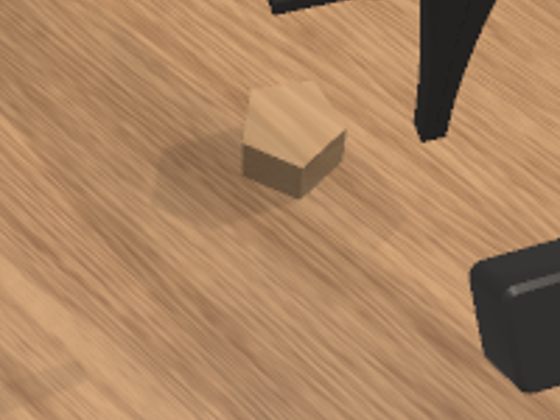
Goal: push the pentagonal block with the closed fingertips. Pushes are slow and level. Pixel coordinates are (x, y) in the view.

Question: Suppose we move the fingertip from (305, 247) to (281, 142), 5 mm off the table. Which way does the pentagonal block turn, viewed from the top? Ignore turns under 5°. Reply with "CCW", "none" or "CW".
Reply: none
